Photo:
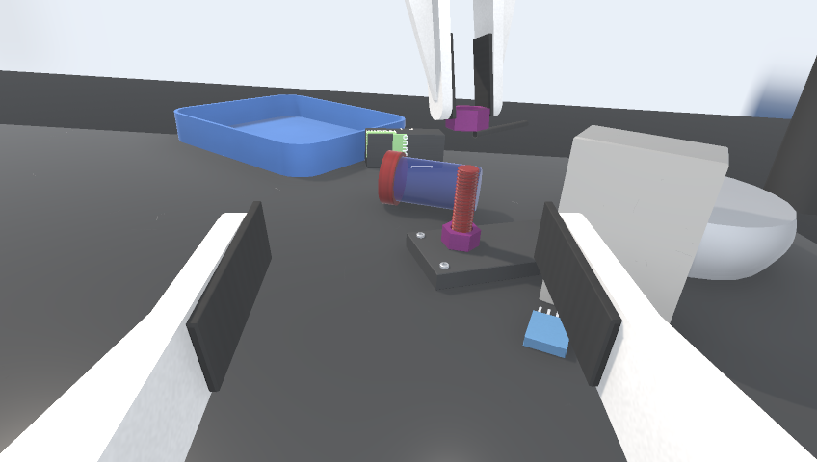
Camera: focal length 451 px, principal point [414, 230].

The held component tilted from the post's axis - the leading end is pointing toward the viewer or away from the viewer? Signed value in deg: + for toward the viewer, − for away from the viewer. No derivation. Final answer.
3
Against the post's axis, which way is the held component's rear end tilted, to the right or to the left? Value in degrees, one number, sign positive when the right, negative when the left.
-4
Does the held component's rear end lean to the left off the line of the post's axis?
Yes
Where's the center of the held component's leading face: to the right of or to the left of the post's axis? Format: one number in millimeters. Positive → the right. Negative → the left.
-3
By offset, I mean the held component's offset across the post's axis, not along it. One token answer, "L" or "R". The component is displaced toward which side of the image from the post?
L
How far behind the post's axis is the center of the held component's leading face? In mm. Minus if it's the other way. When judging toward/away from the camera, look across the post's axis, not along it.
0
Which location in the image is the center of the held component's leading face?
[466, 128]
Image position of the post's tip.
[468, 167]
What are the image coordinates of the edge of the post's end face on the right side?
[479, 169]
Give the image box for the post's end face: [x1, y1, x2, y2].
[457, 164, 479, 171]
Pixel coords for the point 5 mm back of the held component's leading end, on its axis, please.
[467, 116]
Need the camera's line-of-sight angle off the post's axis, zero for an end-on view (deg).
73
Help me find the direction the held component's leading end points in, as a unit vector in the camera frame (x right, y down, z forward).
[0.00, 0.93, 0.38]
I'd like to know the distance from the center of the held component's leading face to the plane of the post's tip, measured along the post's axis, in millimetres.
18
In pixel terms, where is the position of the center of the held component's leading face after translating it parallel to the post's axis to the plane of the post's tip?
[462, 167]
